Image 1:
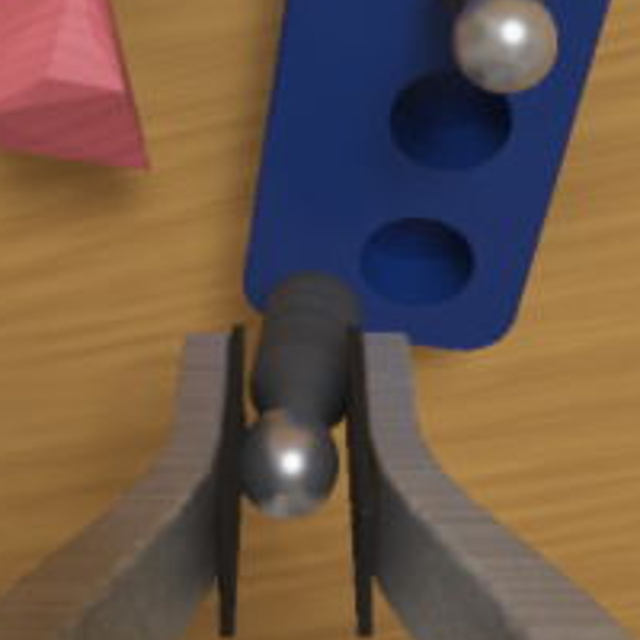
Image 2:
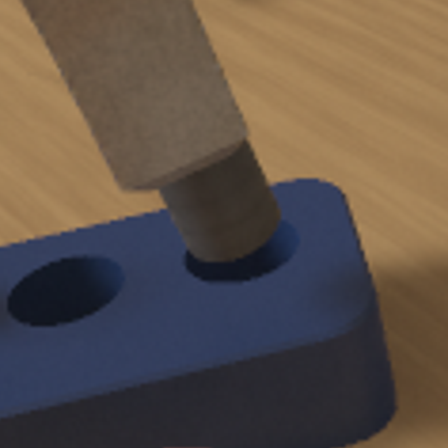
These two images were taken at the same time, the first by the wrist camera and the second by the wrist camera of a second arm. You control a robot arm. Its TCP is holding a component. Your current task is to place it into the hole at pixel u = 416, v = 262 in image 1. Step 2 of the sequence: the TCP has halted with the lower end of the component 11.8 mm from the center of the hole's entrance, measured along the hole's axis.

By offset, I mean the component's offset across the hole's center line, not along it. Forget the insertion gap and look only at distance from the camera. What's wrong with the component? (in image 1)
Too close to the camera.
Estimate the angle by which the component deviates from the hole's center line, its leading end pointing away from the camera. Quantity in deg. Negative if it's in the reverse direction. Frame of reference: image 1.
+10
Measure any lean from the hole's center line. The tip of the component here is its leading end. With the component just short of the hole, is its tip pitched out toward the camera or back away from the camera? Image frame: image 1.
Back away from the camera
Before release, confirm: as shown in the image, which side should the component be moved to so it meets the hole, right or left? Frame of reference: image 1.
Right
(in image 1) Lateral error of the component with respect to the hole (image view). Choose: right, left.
Left
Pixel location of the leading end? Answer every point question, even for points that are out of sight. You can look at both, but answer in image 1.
(314, 310)
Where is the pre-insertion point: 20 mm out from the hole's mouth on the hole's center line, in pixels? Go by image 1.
(421, 372)
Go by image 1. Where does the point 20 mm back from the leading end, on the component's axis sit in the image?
(296, 410)
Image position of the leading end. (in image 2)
(235, 230)
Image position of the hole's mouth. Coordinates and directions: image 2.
(241, 248)
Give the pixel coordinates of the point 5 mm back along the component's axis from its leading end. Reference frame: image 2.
(220, 200)
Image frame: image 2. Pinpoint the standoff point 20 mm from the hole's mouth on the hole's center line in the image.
(209, 123)
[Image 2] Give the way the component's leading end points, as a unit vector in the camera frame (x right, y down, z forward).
[0.28, 0.73, 0.62]
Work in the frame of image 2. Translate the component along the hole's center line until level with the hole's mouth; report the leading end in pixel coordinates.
(254, 305)
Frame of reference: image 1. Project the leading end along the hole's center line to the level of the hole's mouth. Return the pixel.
(318, 249)
